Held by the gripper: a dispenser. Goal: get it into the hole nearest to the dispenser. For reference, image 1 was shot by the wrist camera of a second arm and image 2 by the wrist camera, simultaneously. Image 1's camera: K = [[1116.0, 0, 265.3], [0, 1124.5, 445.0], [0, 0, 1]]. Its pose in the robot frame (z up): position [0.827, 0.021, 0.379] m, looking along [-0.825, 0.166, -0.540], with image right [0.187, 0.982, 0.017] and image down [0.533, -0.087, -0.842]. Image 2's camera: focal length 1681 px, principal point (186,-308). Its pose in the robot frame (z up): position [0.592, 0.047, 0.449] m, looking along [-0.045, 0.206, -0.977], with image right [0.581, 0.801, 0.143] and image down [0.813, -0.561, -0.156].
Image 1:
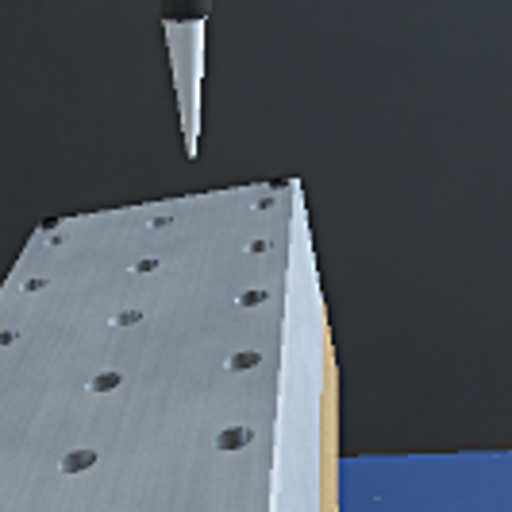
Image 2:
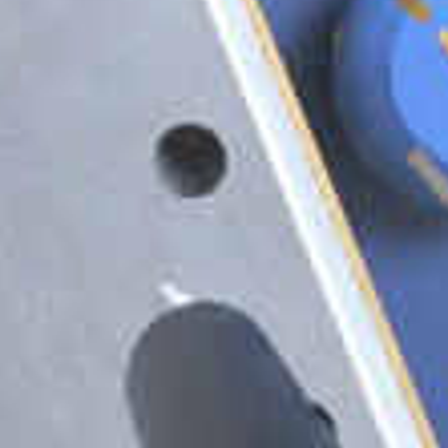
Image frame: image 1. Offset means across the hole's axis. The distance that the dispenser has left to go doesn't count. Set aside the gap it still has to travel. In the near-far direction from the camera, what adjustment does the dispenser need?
Move it farther from the camera.

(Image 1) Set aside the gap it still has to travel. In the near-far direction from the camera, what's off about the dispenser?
It's too near the camera.

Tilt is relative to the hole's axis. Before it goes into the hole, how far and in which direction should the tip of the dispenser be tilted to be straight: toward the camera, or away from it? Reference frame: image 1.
2.6° toward the camera

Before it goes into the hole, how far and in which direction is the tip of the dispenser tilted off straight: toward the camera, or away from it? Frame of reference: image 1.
2.6° away from the camera

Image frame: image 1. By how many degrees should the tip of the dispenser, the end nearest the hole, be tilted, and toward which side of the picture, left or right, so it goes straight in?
10.0° to the right

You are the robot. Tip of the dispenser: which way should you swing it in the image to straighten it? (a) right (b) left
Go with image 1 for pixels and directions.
a
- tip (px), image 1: (191,155)
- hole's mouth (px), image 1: (243,360)
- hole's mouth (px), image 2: (189,161)
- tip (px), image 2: (162,293)
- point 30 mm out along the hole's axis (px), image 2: (171,229)
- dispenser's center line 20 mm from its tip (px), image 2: (192,359)
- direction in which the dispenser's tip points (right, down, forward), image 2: [-0.12, 0.13, 0.98]
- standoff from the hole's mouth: 45 mm
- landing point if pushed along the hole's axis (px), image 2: (191,174)
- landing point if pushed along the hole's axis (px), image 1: (241,364)

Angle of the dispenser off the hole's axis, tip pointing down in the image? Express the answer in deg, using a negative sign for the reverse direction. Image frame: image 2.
3.1
